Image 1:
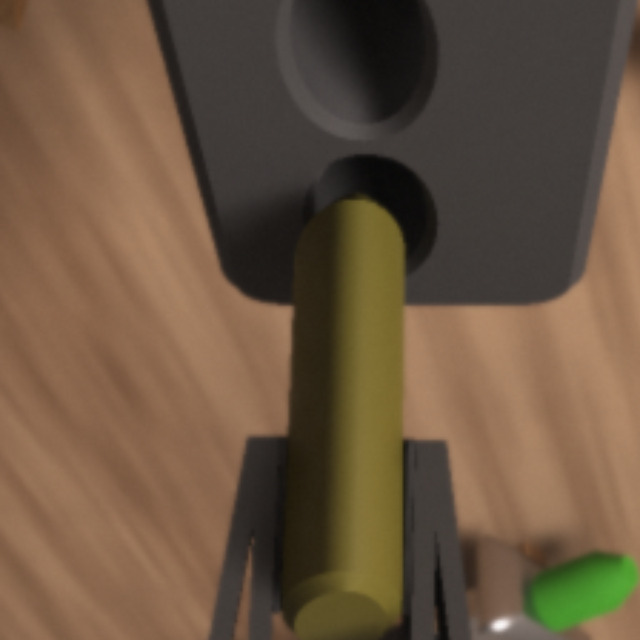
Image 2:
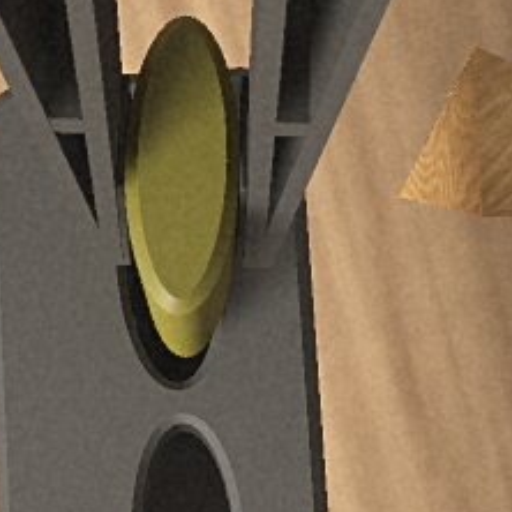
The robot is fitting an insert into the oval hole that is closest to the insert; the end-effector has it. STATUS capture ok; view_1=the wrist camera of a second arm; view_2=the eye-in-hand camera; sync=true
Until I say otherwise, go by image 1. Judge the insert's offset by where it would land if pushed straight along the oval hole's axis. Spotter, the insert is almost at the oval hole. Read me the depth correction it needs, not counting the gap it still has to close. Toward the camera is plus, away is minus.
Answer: +2.2 mm

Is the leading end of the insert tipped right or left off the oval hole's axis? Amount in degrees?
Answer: 0°

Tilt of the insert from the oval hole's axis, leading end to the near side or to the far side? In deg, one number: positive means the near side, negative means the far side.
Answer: -1

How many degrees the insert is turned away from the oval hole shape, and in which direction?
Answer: 5° clockwise

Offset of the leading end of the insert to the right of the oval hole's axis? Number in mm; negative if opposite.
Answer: -1.9

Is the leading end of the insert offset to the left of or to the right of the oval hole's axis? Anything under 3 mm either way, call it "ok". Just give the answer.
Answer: ok
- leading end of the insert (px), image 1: (349, 249)
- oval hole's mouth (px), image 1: (370, 223)
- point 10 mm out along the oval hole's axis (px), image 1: (369, 325)
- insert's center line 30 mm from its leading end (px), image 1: (341, 574)
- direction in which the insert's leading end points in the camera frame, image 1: [0.00, -0.87, 0.49]
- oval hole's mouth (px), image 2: (171, 260)
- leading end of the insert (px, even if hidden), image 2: (188, 237)
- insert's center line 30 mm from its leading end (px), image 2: (183, 171)
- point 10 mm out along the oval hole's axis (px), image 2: (169, 242)
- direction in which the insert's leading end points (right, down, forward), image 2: [0.02, 0.11, 0.99]
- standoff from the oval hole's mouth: 1.7 mm
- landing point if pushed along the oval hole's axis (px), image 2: (188, 240)
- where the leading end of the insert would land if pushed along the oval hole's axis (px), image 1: (349, 232)
